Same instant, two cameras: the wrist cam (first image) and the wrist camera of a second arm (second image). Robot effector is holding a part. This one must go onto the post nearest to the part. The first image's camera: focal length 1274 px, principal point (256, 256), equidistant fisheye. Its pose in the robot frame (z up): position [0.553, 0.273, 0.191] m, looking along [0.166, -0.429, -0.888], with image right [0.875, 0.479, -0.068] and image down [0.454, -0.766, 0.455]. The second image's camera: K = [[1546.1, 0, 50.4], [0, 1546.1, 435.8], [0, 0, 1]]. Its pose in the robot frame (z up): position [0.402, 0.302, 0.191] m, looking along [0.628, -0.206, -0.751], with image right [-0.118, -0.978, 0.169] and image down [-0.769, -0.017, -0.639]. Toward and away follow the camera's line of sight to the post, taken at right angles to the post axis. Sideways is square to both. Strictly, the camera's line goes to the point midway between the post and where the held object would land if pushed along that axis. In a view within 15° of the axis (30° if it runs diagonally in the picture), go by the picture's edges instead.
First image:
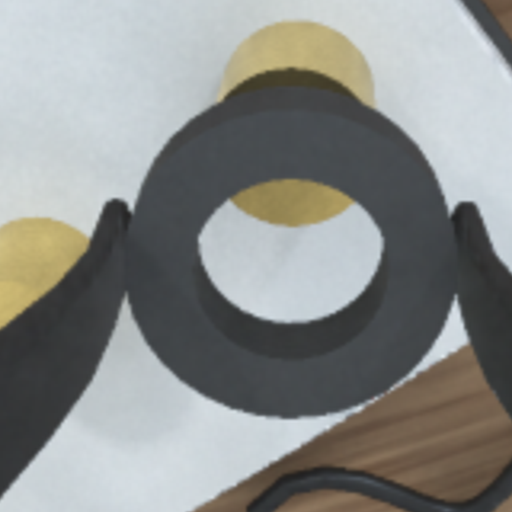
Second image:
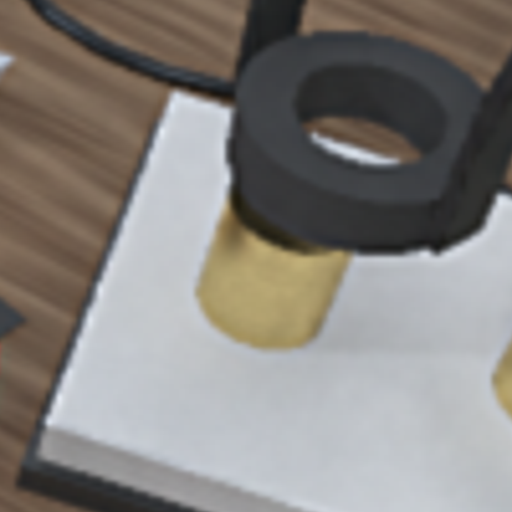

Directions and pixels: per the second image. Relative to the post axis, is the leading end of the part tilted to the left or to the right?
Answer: right
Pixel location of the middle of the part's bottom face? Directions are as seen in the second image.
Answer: (353, 166)
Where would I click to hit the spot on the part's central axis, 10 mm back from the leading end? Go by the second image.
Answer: (368, 117)
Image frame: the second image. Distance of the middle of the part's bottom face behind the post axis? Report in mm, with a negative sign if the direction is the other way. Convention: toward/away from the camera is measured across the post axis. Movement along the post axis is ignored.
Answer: 9.3
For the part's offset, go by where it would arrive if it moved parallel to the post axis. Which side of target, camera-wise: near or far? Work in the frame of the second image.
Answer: Far.
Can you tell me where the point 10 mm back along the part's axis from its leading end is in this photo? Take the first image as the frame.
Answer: (290, 269)
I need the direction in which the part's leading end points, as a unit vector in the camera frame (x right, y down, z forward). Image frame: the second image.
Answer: [-0.08, 0.64, 0.77]
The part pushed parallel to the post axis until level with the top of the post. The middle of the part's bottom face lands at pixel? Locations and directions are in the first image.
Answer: (292, 225)
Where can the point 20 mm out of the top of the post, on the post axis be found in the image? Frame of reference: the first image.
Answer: (284, 214)
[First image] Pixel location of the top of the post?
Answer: (291, 149)
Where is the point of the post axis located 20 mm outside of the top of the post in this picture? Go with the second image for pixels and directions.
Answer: (335, 106)
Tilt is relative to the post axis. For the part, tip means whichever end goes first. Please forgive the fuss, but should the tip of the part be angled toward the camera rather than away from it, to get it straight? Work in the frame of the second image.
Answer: Yes
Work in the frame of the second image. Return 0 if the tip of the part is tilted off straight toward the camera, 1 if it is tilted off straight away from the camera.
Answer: 1
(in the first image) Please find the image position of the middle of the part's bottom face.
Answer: (290, 239)
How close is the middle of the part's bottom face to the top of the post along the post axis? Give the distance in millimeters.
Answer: 4.2 mm
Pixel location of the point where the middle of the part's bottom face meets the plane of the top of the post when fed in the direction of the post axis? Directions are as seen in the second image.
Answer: (345, 186)
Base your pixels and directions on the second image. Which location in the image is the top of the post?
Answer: (297, 206)
